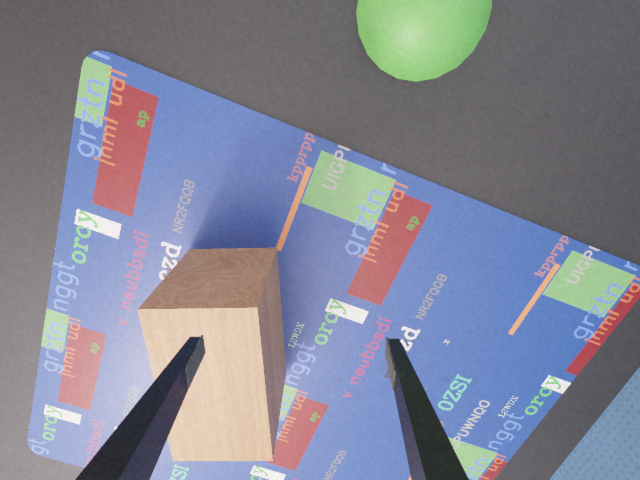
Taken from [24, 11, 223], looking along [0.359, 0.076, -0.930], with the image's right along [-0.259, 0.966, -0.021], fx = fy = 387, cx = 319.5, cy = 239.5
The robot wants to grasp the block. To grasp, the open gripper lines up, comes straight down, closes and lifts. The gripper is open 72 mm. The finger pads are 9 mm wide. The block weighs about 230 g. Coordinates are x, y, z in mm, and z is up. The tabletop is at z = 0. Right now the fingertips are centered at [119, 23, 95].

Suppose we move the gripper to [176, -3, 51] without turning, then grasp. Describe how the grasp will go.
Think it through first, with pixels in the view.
Open fingertips: [166, 366] and [296, 367]
Their height above the table: 51 mm
Way in: clear.
The fingers overlap it by 20 mm from their tips.
Width at the pads: 55 mm
Once gripped, the pads press on it head-on.
Weight: about 230 g
Center of mass: [228, 347], 1 mm horizontally from the middle of where it's gripped
The pads can hold that.
Answer: It's held firmly, and lifts cleanly.
